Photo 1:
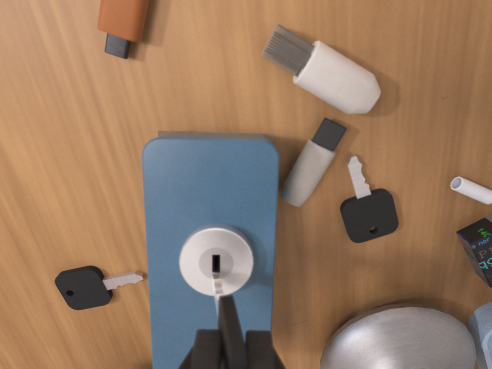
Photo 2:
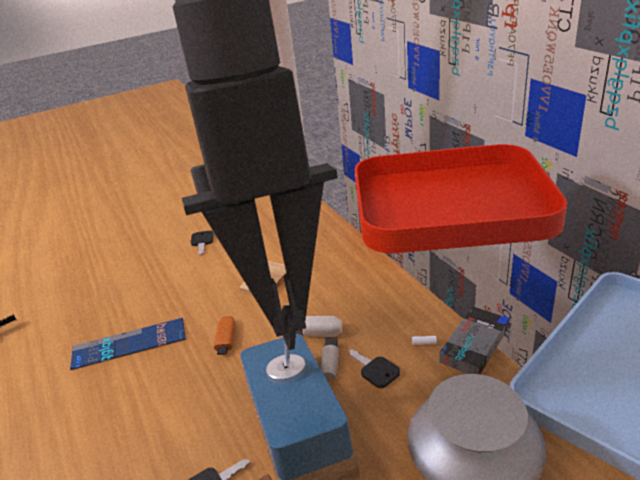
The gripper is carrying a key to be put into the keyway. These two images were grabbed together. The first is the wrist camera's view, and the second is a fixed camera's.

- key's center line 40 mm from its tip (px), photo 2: (289, 316)
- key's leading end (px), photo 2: (286, 365)
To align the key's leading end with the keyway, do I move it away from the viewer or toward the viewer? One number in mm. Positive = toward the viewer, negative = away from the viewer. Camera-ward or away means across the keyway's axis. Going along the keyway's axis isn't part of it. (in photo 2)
-4
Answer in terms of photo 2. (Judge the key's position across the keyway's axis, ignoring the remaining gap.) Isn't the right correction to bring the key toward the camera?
No
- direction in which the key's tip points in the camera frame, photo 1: [-0.21, -0.38, 0.90]
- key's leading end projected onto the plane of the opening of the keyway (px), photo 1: (216, 272)
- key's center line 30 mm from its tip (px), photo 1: (229, 345)
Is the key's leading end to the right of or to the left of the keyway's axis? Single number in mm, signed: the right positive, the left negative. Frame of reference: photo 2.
0
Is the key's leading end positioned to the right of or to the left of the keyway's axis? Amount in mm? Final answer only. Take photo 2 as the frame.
0 mm
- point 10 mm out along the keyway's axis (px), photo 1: (213, 277)
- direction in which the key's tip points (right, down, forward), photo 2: [-0.08, 0.88, 0.47]
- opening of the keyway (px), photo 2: (285, 365)
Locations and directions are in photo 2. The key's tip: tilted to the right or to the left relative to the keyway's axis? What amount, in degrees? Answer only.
left, 12°
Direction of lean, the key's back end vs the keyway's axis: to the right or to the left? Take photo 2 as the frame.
right
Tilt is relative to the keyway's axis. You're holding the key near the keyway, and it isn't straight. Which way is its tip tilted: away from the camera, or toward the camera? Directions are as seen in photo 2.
away
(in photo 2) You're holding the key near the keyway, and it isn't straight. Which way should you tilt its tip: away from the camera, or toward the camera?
toward
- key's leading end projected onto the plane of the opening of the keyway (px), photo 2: (286, 368)
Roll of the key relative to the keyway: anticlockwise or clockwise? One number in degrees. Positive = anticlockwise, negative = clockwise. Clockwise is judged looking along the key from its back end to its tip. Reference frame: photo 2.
-1
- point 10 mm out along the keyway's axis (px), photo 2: (282, 353)
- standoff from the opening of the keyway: 2 mm
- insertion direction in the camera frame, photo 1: [-0.01, -0.23, 0.97]
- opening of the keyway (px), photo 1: (216, 263)
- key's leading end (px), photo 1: (215, 276)
